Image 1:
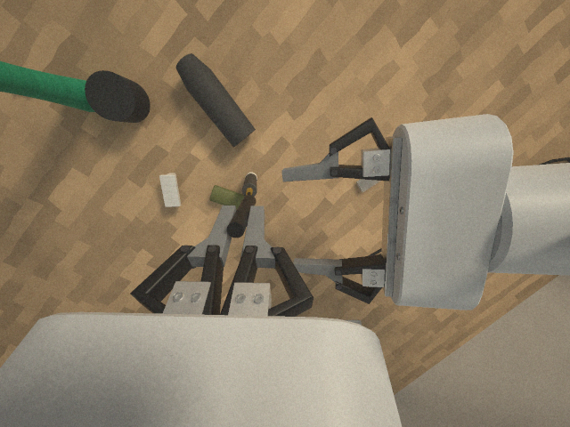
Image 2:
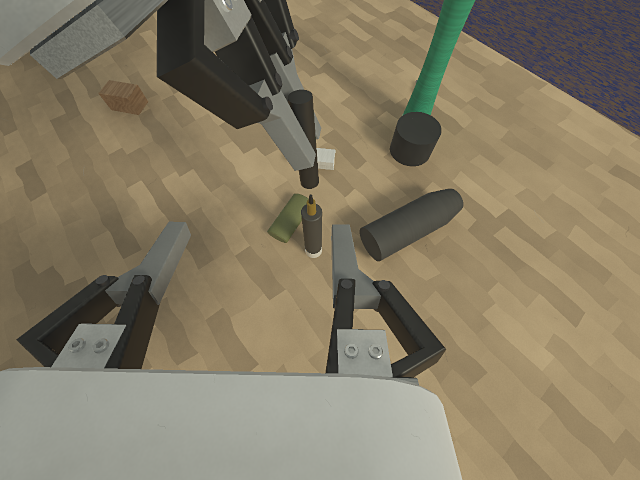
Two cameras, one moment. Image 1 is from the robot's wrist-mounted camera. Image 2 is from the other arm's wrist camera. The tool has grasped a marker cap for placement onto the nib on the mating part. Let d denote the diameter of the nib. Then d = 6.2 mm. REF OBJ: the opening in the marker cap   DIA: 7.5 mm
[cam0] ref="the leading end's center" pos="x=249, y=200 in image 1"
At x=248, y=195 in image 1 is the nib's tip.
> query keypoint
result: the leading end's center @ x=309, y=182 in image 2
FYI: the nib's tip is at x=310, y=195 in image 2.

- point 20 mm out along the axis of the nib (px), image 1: x=247, y=202
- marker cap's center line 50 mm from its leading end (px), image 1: x=235, y=229
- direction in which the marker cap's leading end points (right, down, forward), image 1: [0.02, -0.40, 0.92]
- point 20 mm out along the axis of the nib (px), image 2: x=309, y=175
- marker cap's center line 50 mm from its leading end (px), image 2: x=300, y=98
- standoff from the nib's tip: 15.2 mm
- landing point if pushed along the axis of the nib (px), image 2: x=310, y=197
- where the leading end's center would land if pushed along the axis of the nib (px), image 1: x=250, y=195

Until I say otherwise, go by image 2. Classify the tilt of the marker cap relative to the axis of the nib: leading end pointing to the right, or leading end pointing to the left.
right

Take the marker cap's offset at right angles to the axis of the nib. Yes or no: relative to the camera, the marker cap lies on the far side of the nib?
No

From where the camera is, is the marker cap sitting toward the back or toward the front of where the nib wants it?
front

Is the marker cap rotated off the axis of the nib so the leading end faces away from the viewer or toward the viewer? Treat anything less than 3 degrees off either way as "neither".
toward

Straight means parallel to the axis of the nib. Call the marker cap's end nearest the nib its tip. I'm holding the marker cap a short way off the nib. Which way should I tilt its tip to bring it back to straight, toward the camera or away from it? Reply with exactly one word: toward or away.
away
